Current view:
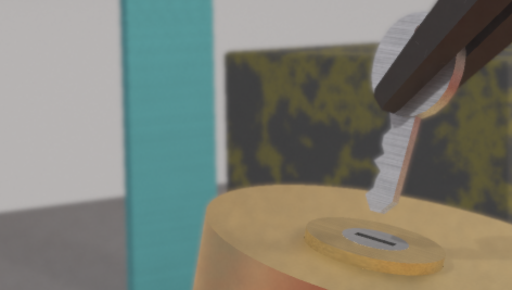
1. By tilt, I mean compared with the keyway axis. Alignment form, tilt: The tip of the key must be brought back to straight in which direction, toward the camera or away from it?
The tip must be brought back 13° away from the camera.
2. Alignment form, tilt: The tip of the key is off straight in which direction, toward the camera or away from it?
The tip is off straight by 13° toward the camera.
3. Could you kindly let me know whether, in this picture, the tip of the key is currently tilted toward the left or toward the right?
The tip is tilted toward the left.
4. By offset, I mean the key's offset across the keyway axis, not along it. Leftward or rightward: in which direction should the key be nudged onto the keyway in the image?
Rightward
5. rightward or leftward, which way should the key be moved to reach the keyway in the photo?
rightward
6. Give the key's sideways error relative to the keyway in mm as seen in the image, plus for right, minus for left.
-0.7 mm
